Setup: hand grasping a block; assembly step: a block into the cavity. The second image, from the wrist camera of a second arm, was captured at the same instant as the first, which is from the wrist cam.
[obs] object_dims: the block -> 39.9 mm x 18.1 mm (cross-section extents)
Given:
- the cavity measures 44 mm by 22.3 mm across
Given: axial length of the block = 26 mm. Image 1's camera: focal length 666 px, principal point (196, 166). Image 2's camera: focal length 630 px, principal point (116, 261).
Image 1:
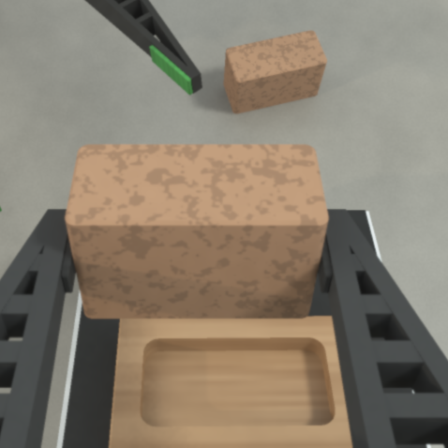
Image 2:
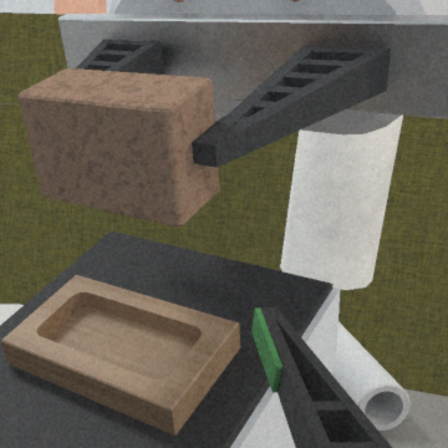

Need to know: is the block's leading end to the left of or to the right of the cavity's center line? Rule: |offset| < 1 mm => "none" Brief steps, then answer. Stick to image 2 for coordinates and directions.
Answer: Leading end at (127, 193), cavity at (116, 331)
Gap along the axis ≈ 43.1 mm
Pushed straight in, it lands at (150, 334)
Its miss has a component of 32.6 px to the right
Scale that way ≈ 3.66 px/mm
Offset = 32.6 / 3.66 = 8.9 mm
Answer: right

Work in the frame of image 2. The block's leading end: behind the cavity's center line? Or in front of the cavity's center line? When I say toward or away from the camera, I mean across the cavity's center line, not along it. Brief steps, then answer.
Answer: Image 2: leading end at (127, 193), cavity at (116, 331)
Image 1: leading end at (196, 278), cavity at (236, 379)
Let g be the gap along the axis, d the offset away from image 2's camera, and s the offset to the right in image 2
s ≈ 8.9 mm
In image 2 it looks 30.8 mm out along the axis: 0.77 g + 0.63 d - 0.02 s = 30.8
In image 1 it looks 17.1 mm out along the axis: 0.48 g - 0.59 d - 0.65 s = 17.1
Solving: g = 43.2 mm, d = -3.6 mm
Answer: in front
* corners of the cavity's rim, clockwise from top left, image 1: (144, 338), (323, 337), (337, 425), (139, 426)
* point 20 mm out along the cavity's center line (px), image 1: (239, 332)
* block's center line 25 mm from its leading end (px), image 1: (196, 183)
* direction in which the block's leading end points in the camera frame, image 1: [0.00, 0.72, 0.69]
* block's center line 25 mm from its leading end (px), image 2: (111, 89)
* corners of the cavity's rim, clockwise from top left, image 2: (31, 333), (79, 289), (206, 329), (162, 383)
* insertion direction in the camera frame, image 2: [0.15, 0.82, 0.55]
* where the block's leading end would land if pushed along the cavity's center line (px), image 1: (196, 391)

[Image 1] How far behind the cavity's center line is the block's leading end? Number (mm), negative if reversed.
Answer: -3.6

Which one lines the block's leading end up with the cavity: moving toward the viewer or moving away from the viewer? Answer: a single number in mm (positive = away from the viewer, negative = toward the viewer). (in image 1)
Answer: 3.6
